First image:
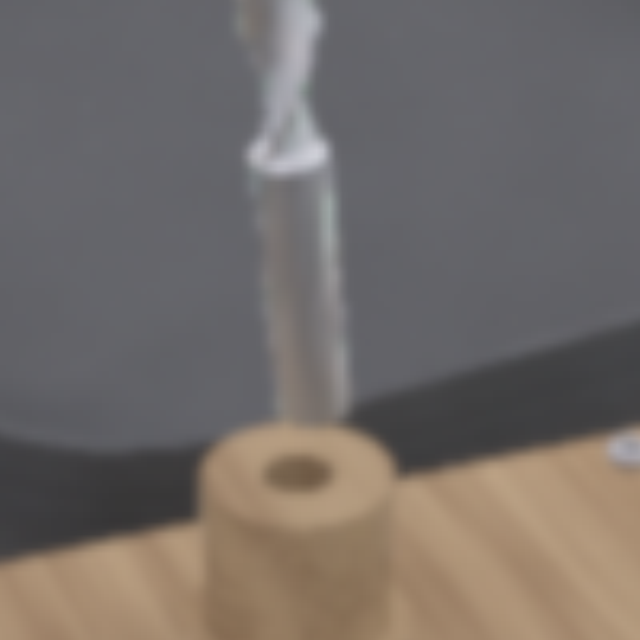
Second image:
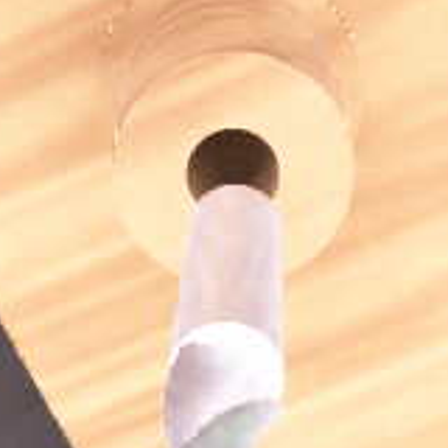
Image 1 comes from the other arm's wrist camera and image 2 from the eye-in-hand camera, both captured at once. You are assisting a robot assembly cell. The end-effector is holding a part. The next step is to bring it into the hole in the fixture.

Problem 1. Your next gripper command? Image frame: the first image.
Swing the part's back end 5° right and 2° farther from the camera, pivoting on its leading end. Shift the part 1.5 mm left. Then slide it straight in.
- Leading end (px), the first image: (313, 413)
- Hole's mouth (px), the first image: (298, 473)
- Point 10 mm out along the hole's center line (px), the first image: (298, 384)
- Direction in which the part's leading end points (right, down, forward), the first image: [0.11, 0.83, 0.55]
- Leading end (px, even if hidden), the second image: (235, 228)
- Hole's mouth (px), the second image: (233, 174)
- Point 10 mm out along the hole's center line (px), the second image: (235, 227)
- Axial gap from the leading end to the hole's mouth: 6.8 mm
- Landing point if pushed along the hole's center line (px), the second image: (233, 193)
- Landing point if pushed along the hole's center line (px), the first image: (313, 473)
